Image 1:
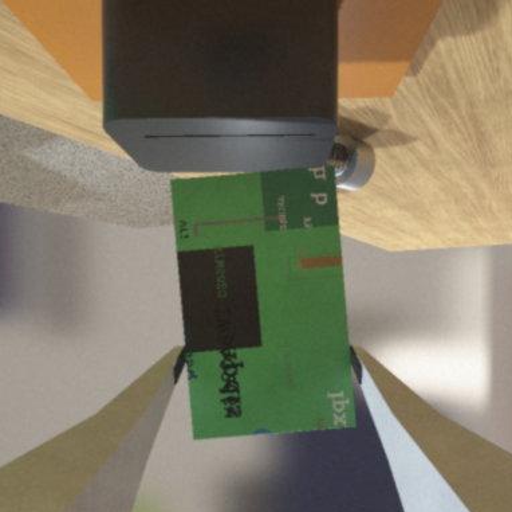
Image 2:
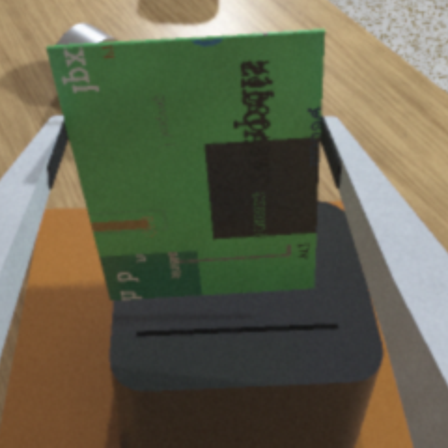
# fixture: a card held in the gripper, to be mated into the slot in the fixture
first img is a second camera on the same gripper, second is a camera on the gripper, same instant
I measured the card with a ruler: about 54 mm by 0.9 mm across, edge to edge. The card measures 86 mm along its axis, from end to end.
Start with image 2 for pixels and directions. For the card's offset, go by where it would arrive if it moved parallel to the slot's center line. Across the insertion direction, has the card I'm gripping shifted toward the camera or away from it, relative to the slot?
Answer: It has shifted away from the camera.
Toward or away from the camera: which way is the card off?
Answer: Away from the camera
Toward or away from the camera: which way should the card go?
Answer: Toward the camera
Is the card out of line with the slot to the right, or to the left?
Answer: left
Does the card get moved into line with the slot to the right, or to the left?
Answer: right
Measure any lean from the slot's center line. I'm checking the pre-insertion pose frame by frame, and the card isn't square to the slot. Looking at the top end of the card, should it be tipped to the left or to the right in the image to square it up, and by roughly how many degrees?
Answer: To the right, about 5°
